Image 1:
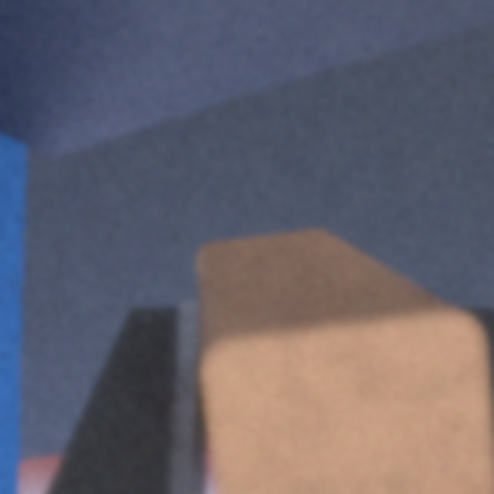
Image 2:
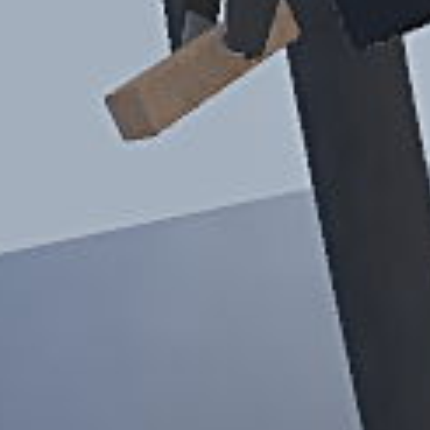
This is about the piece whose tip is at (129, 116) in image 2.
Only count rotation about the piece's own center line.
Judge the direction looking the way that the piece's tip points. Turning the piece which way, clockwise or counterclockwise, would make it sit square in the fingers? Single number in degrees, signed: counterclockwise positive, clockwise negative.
-7
